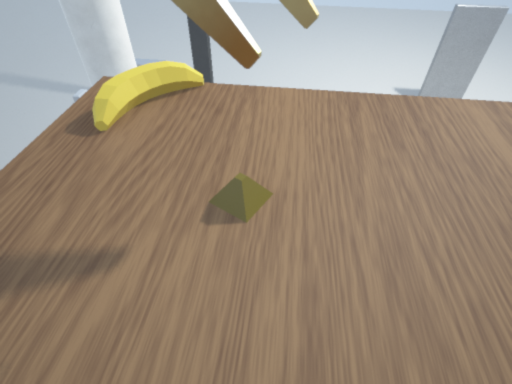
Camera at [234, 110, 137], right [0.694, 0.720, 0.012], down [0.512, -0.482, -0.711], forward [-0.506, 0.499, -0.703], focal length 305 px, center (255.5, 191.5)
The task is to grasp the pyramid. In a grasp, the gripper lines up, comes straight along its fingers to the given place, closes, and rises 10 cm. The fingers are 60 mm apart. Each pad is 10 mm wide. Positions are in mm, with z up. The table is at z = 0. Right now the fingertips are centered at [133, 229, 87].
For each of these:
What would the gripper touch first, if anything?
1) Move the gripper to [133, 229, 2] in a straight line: The pyramid
